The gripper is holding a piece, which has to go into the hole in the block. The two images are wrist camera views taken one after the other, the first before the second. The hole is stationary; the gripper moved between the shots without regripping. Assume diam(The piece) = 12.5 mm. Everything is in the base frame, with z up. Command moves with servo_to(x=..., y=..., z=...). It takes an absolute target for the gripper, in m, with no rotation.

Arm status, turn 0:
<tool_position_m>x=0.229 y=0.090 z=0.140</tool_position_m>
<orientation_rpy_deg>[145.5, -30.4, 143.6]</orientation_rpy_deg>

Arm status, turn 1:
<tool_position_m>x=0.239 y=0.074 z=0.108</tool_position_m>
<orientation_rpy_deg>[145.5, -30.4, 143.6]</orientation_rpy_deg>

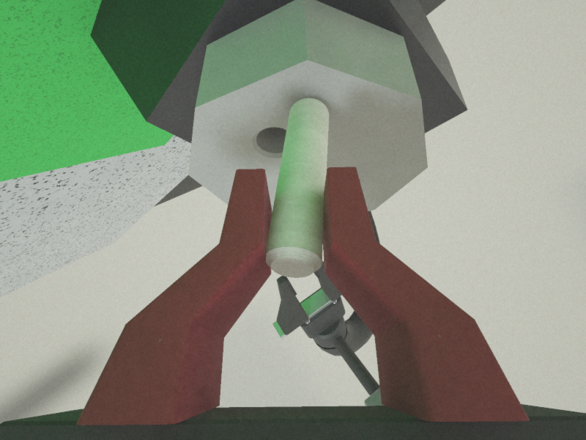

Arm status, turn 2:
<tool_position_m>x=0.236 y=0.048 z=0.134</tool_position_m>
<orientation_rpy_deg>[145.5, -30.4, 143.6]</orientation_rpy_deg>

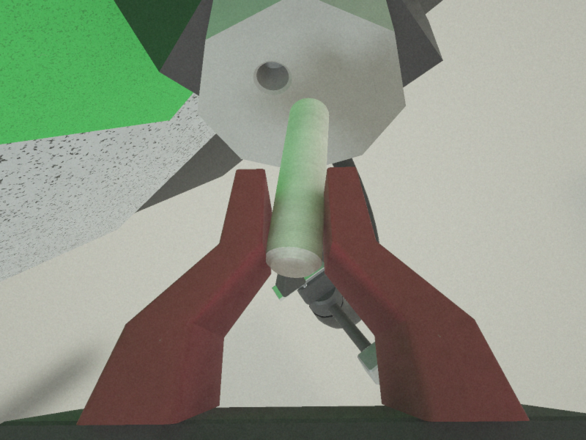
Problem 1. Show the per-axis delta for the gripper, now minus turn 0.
x=0.007 y=-0.042 z=-0.006
